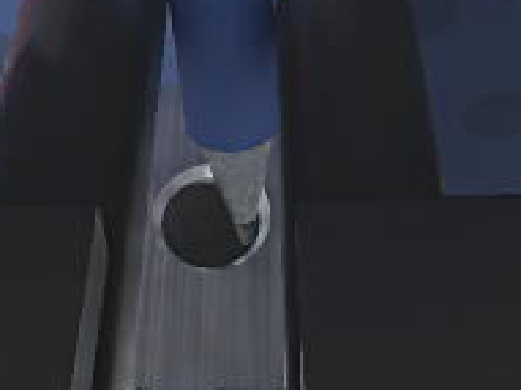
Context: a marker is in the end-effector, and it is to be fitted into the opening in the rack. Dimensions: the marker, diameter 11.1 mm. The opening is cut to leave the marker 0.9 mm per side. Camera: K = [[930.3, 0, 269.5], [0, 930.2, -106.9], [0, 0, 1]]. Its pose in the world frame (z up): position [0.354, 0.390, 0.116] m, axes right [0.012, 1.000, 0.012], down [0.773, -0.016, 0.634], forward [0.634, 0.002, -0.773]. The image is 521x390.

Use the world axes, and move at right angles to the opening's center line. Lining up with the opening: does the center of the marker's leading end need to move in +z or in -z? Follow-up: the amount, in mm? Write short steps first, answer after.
Move right ≈ -4.2 mm, along [0.00, 1.00, -0.09]
Move away from the camera ≈ 5.5 mm, along [0.00, -0.09, -1.00]
z: -4.2 × -0.09 + 5.5 × -1.0 = -5.1 mm
Answer: -z, 5.1 mm

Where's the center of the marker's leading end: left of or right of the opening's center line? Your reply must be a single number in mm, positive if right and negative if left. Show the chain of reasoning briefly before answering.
Leading end at [246, 242], opening at [210, 215]
Gap along the axis ≈ 2.3 mm
Pushed straight in, it lands at [247, 252]
Its miss has a component of 33.6 px right
Scale that way ≈ 7.99 px/mm
Offset = 33.6 / 7.99 = 4.2 mm
Answer: 4.2

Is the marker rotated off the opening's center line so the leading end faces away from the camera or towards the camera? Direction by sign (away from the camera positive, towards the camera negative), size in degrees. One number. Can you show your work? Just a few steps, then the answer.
If it were straight, the marker would be seen about 30° from end-on
It's seen about 44° from end-on
Its tail end leans 44 - 30 = 14° away from the camera, so its leading end points towards the camera
Answer: -14

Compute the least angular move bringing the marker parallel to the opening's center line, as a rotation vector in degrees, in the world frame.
[0, 14, -3]

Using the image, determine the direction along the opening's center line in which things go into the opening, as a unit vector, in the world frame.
[1.00, 0.00, 0.00]

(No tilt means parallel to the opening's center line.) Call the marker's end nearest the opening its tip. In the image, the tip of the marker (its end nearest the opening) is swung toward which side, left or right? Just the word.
right

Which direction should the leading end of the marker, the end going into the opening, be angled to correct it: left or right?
left

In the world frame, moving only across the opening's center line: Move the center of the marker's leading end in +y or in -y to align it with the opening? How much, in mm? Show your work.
Move right ≈ -4.2 mm, along [0.00, 1.00, -0.09]
Move away from the camera ≈ 5.5 mm, along [0.00, -0.09, -1.00]
y: -4.2 × 1.0 + 5.5 × -0.09 = -4.7 mm
Answer: -y, 4.7 mm

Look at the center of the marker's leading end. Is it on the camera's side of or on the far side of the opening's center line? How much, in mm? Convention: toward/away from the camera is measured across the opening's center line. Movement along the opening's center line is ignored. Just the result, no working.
Camera's side, 5.5 mm

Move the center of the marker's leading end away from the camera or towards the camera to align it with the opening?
Away

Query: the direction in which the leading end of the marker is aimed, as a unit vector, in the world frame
[0.97, 0.05, 0.24]
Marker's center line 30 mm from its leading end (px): [225, 36]
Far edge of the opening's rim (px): [208, 172]
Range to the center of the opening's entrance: 12.6 cm
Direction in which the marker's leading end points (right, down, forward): [0.07, 0.90, 0.43]
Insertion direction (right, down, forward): [0.01, 0.77, 0.63]
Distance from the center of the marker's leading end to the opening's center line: 6.9 mm
